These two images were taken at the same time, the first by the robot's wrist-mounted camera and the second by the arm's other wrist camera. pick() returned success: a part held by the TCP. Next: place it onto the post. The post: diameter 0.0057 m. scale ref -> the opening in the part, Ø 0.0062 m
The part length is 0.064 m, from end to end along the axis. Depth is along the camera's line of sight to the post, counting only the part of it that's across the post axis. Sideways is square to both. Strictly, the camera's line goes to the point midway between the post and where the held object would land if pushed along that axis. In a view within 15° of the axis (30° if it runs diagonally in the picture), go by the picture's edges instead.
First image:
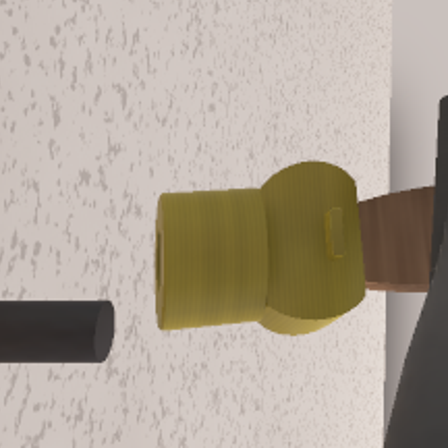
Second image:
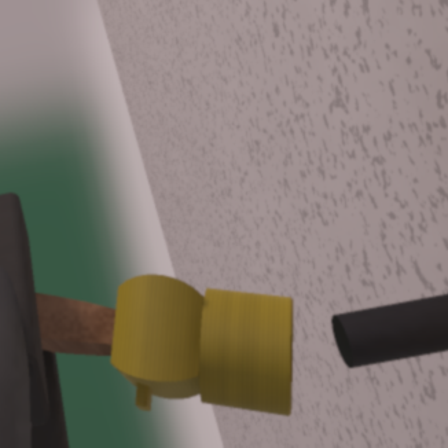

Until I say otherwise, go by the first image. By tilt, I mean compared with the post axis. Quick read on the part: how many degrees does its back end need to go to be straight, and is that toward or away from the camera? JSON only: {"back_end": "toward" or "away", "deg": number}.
{"back_end": "toward", "deg": 20}
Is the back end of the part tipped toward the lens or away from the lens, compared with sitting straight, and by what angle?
Away from the lens, 20°
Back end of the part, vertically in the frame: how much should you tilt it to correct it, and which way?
5°, down
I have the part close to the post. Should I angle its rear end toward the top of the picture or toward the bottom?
Bottom
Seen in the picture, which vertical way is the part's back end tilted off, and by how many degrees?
Up, 5°
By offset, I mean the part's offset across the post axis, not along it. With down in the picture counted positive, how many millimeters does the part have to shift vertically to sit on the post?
6.6 mm
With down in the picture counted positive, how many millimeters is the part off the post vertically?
-6.6 mm
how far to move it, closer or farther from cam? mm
closer, 1.2 mm
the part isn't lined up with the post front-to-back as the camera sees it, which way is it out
back, away from the camera
